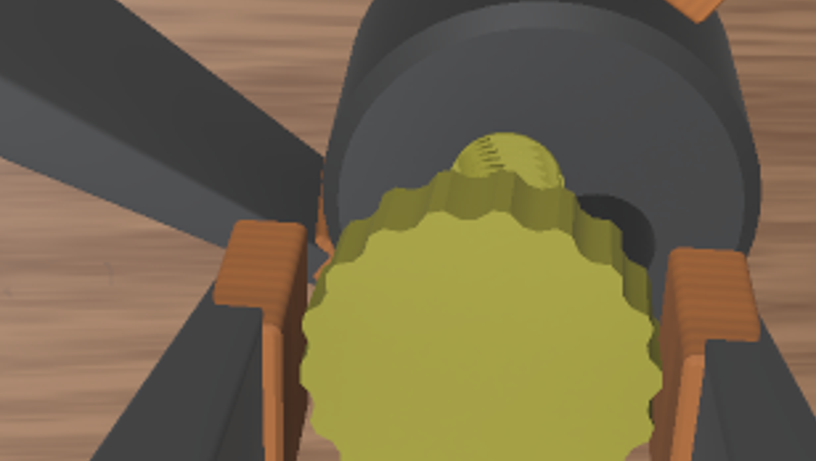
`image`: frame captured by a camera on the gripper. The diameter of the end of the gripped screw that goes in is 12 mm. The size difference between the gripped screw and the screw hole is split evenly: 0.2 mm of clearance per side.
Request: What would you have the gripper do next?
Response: Tilt the gripped screw's tail end 2 degrees to the right and 7 degrees away from the viewer, pivoting on its tip. Shift the gripped screw 9.0 mm to the right and 8.6 mm away from the viewer. Then push it straight in.
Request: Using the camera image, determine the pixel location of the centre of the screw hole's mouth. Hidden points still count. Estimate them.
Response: x=595, y=245
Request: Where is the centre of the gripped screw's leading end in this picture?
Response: x=506, y=183
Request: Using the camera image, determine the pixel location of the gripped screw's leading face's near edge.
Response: x=505, y=131
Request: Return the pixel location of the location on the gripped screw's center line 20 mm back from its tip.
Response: x=493, y=269
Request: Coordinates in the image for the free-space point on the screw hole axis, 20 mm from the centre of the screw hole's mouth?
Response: x=601, y=359
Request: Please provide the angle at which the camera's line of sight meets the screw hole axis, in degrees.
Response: 32
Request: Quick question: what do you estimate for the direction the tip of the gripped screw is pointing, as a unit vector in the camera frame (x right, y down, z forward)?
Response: [0.16, -0.36, 0.92]
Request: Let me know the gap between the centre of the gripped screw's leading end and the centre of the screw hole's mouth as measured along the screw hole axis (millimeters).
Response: 1.9
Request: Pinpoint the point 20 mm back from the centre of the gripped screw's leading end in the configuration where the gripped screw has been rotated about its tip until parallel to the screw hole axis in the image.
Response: x=502, y=293
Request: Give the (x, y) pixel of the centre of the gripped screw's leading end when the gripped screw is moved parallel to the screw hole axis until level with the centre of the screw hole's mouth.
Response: x=506, y=174
